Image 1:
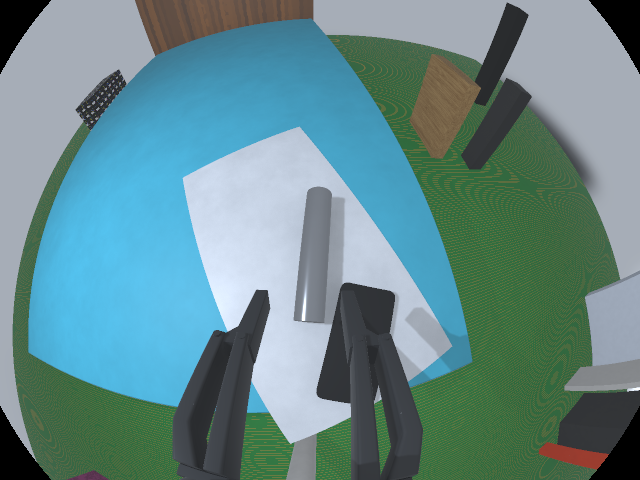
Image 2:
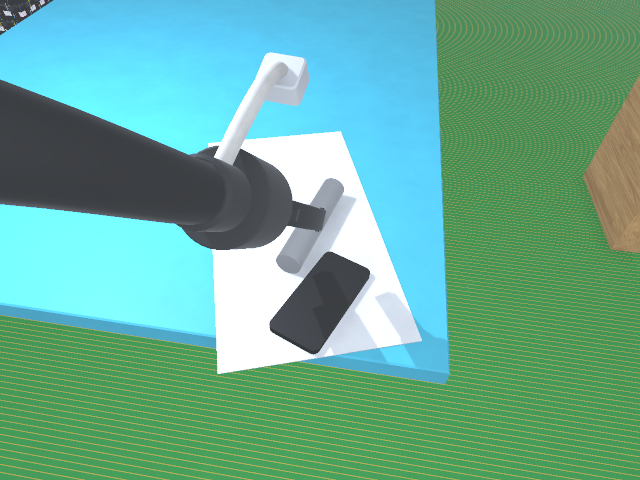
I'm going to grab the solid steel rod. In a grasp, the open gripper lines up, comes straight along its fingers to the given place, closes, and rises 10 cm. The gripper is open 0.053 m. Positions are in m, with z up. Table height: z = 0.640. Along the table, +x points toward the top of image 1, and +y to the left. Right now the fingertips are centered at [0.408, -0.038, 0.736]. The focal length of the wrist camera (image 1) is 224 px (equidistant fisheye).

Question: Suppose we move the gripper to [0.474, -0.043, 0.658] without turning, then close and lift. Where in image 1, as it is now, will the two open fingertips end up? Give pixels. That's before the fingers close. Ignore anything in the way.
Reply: [291, 253] and [336, 253]

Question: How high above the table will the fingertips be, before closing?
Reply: 0.018 m

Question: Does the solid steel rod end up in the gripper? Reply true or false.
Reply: true

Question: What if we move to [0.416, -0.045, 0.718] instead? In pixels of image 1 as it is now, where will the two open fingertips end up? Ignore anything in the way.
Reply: [282, 294] and [347, 294]

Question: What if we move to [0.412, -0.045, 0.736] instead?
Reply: [278, 294] and [350, 294]
